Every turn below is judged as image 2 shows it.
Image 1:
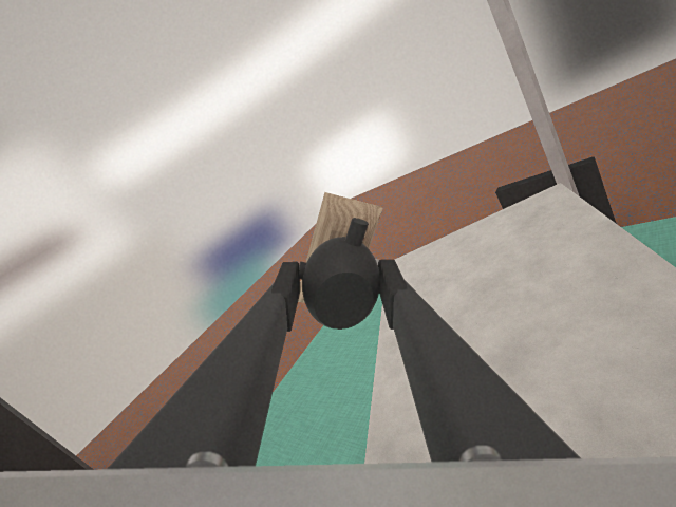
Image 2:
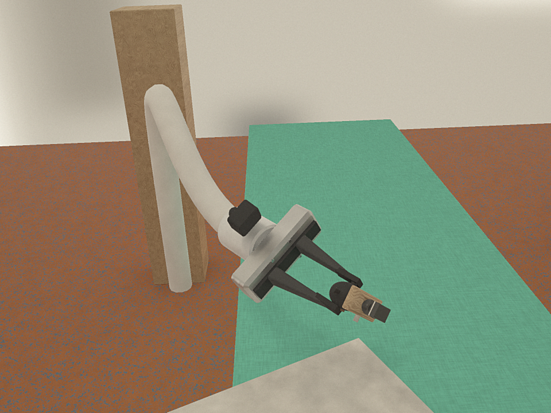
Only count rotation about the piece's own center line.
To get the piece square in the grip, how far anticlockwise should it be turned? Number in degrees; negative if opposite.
-17.1
